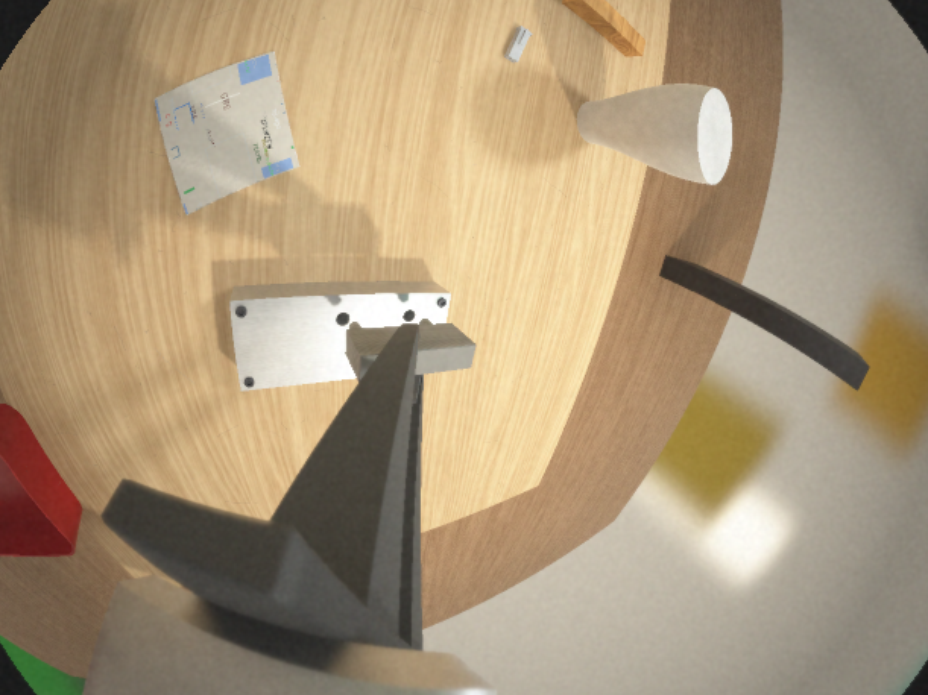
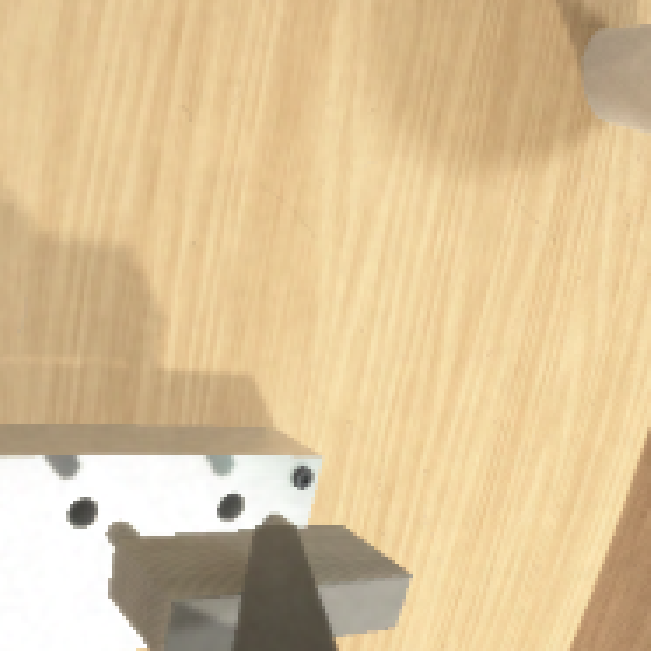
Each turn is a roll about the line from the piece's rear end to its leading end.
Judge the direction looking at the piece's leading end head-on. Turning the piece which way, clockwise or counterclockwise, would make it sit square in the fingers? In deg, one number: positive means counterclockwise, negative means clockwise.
-13
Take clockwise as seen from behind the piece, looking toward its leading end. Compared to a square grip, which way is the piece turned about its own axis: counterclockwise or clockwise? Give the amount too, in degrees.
13° clockwise
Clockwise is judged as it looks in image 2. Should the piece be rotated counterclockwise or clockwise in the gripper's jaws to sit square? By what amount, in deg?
13° counterclockwise
